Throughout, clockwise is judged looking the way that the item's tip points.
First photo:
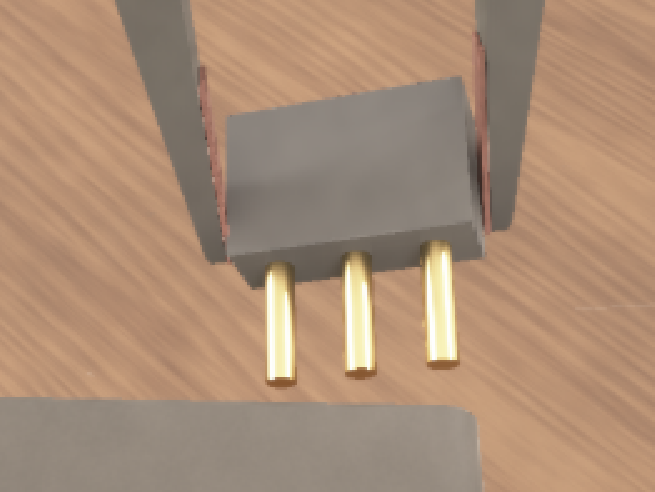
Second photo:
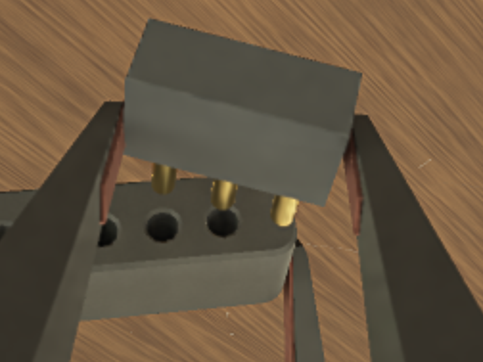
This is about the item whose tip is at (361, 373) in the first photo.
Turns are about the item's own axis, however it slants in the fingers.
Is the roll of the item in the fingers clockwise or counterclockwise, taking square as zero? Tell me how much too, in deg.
Clockwise, 11°
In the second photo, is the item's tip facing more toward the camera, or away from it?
Away
